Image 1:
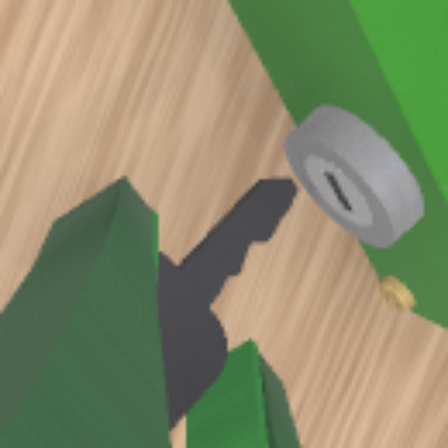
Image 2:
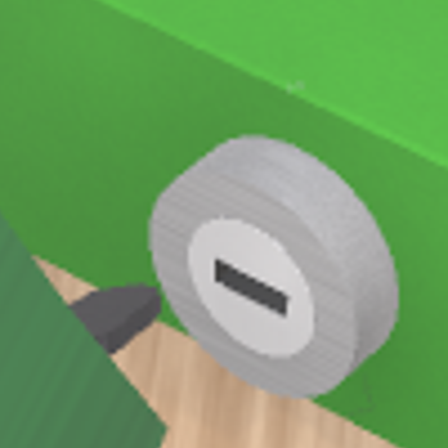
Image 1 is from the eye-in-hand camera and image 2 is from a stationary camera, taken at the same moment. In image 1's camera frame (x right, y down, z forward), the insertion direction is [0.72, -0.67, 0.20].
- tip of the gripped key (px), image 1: [290, 183]
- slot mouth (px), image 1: [338, 191]
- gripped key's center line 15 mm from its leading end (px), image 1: [222, 257]
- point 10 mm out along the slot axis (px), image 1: [288, 238]
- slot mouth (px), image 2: [251, 288]
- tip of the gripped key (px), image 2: [150, 297]
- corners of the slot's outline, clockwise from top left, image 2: [215, 257], [288, 295], [287, 318], [214, 281]
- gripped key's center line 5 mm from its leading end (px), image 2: [111, 319]
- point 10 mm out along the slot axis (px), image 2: [176, 351]
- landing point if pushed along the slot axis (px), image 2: [191, 264]
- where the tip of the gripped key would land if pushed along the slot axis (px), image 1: [318, 157]
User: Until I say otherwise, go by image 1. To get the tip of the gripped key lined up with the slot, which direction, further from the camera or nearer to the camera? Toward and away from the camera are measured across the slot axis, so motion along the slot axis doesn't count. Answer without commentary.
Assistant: further
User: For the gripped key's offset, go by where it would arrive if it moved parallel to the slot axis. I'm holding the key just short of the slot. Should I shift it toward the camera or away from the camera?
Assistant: I should shift it away from the camera.
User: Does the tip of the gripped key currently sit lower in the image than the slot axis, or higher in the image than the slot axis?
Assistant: higher
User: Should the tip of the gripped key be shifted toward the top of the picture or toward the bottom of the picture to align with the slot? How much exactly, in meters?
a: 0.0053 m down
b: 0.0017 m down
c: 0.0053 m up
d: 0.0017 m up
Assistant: a
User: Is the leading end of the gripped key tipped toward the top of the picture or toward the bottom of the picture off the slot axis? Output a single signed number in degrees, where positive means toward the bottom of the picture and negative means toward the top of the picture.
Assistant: -4.0
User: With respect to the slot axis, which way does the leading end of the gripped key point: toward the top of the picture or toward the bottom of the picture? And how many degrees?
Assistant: 4.0 degrees up
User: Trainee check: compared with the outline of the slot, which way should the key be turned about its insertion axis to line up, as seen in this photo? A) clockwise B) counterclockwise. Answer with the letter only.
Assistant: A
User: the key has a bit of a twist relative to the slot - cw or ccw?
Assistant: ccw
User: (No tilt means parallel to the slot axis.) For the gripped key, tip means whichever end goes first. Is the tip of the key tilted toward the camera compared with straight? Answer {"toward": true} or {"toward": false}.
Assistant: {"toward": false}
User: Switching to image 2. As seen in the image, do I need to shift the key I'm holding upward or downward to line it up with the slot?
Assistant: downward
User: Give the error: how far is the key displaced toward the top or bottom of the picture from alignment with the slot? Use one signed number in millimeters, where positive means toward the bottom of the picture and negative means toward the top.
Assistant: -4.6 mm
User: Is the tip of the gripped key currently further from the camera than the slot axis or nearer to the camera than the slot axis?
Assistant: further
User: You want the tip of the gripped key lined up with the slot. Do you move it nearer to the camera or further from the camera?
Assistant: nearer
